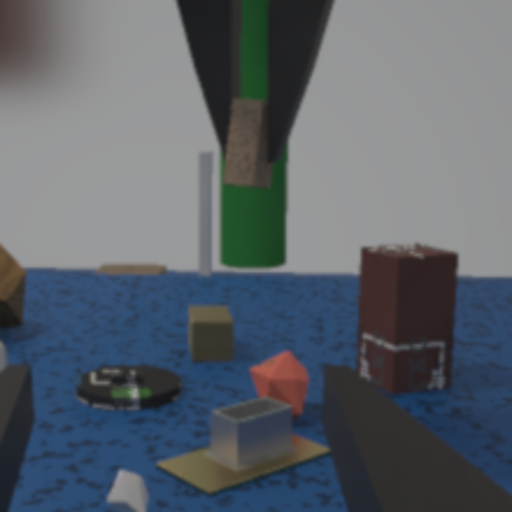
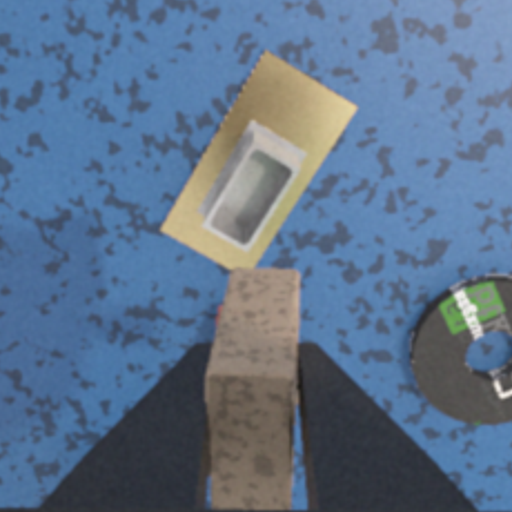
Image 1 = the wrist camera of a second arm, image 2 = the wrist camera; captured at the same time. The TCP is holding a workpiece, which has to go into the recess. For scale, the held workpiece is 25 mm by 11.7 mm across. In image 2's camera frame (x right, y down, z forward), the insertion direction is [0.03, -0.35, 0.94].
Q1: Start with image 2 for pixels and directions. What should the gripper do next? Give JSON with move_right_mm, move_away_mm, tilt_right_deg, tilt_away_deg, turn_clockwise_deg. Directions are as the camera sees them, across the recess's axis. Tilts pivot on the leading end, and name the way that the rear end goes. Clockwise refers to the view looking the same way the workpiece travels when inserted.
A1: {"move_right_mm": -3.1, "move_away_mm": -0.2, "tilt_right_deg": 5, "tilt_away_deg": -6, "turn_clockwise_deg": 31}
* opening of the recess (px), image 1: (252, 408)
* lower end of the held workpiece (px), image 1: (247, 186)
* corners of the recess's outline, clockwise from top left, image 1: (215, 411), (265, 397), (287, 406), (238, 420)
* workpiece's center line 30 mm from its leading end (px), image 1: (256, 105)
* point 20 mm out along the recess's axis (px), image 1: (252, 359)
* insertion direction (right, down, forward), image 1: [0.01, 0.98, 0.19]
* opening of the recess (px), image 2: (250, 198)
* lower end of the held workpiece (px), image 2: (265, 331)
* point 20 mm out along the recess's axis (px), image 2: (250, 219)
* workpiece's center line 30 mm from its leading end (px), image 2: (250, 445)
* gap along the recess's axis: 0.0864 m
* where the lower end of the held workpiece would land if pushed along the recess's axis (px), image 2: (261, 198)
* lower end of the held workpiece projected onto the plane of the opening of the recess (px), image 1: (244, 407)
